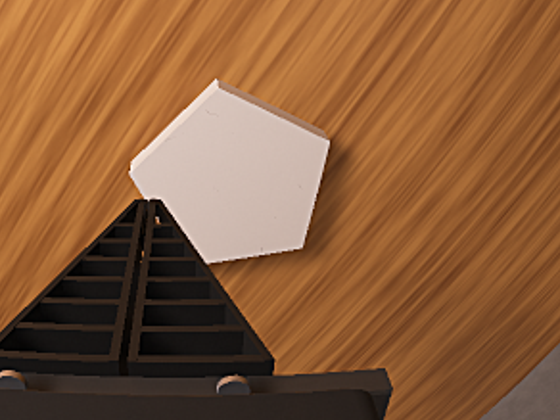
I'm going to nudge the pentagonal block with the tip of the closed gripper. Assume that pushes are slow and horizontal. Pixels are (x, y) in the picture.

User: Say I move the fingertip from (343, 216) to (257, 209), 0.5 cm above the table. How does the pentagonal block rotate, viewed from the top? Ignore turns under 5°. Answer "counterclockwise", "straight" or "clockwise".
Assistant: clockwise

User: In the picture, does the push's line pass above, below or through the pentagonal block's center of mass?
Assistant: Below it

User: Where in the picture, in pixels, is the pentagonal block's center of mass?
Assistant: (233, 180)

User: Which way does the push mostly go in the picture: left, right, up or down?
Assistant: left
